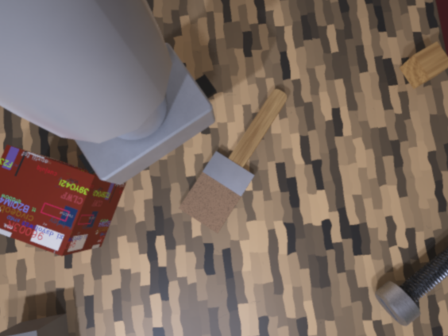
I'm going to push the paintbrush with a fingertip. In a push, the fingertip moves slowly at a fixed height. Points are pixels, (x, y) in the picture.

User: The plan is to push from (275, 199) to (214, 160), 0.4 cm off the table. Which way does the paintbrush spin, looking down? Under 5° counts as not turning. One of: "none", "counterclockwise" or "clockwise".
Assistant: clockwise
